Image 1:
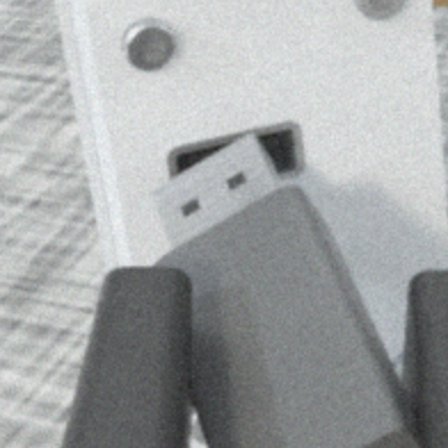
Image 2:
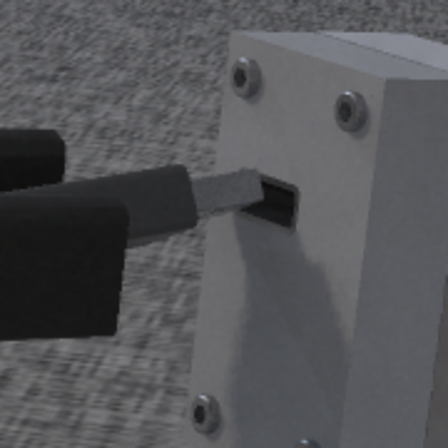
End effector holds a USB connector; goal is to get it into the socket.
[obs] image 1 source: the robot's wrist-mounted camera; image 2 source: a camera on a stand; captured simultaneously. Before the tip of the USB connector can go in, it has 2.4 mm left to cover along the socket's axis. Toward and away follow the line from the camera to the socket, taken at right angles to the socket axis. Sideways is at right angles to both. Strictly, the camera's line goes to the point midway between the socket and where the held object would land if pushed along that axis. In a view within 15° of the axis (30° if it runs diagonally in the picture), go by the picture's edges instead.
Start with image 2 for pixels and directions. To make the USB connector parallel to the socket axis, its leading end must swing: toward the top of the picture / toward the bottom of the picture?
down

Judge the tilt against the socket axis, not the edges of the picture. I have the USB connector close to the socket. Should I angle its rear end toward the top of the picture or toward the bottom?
Top

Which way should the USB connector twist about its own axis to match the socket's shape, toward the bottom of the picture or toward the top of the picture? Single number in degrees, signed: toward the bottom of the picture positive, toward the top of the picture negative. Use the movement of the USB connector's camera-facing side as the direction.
23

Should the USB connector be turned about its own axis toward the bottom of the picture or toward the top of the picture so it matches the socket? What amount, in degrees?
23° down

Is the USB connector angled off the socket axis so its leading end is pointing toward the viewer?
yes

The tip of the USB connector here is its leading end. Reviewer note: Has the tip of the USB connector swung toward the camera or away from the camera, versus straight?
The tip has swung 3° toward the camera.

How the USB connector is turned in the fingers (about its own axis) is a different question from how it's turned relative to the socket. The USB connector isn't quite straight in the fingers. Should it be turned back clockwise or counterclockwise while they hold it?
It should be turned back clockwise, 28 degrees.

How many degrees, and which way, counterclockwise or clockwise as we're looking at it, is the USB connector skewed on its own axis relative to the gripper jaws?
28 degrees counterclockwise

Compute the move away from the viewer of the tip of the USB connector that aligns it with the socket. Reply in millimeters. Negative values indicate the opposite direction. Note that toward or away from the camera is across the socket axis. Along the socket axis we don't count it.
-3.1

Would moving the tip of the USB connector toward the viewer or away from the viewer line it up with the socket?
toward

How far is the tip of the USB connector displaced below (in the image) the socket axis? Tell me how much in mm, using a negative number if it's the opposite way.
-1.3

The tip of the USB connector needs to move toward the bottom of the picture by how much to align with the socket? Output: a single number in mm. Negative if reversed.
1.3
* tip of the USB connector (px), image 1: (211, 174)
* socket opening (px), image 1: (236, 162)
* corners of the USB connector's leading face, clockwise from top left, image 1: (149, 190), (251, 130), (271, 159), (171, 218)
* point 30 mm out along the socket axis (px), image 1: (318, 317)
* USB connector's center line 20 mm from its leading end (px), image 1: (260, 301)
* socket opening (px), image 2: (266, 201)
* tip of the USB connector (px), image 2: (238, 192)
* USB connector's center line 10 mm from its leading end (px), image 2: (176, 202)
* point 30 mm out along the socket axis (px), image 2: (79, 203)
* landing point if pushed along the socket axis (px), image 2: (253, 191)
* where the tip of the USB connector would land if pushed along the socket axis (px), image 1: (205, 164)
